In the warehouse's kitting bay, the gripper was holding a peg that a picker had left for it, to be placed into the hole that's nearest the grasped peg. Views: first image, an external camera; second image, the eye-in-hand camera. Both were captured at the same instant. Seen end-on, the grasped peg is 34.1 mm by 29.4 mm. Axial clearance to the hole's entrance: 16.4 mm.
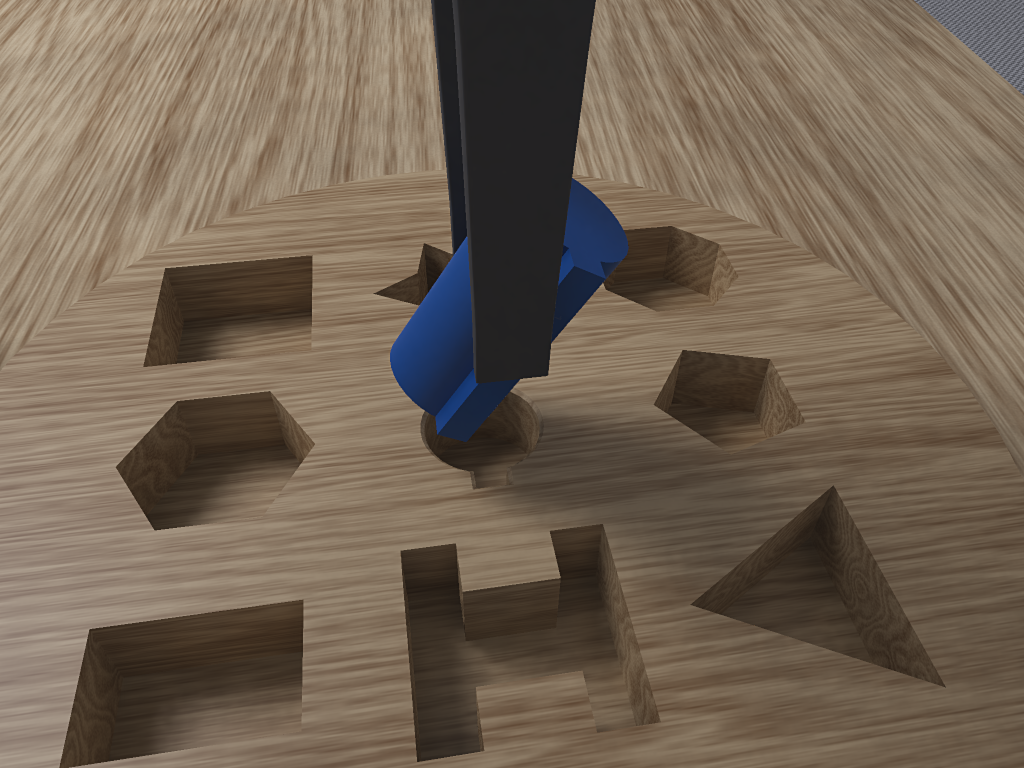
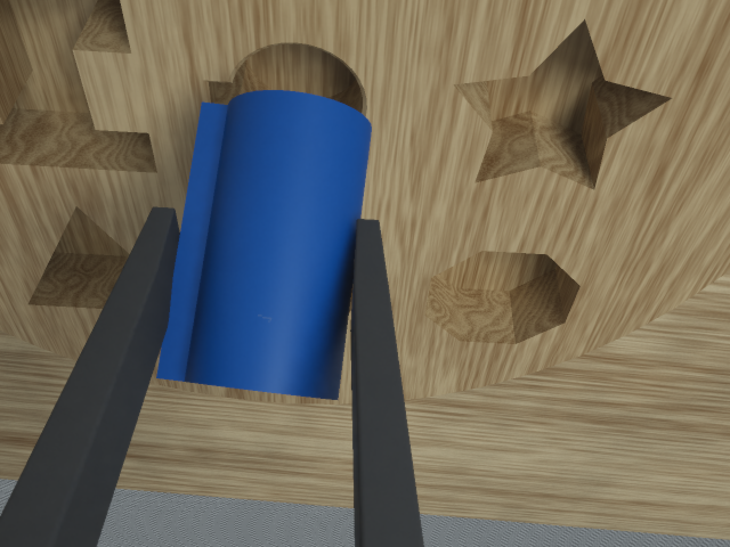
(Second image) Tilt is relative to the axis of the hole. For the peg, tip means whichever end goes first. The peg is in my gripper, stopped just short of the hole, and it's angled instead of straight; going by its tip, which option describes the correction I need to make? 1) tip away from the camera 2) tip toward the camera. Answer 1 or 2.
1
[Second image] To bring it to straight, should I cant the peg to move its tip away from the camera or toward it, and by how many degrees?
Tip away from the camera, 31.3°
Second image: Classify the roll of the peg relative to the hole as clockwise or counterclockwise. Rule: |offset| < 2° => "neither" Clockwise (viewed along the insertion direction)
neither
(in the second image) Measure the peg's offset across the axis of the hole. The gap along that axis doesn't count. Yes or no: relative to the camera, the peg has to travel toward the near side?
No
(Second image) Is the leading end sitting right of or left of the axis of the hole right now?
Right
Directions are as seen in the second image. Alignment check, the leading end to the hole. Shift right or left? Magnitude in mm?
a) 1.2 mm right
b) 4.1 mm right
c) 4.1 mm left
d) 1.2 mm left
d
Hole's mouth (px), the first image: (482, 424)
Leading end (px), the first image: (444, 376)
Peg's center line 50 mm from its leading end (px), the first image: (558, 227)
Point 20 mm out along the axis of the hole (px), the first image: (480, 368)
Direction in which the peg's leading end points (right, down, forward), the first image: [-0.53, 0.62, 0.59]
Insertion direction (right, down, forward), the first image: [-0.01, 0.71, 0.70]
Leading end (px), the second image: (300, 120)
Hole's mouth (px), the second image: (296, 104)
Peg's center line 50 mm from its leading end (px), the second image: (265, 366)
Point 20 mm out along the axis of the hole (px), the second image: (287, 163)
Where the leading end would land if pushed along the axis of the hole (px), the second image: (306, 72)
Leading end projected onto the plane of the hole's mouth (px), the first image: (447, 421)
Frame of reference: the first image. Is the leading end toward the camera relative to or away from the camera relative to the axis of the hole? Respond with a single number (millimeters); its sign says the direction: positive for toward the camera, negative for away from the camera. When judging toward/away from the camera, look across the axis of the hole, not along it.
-1.7
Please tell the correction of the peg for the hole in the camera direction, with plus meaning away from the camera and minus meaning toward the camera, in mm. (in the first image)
-1.7 mm
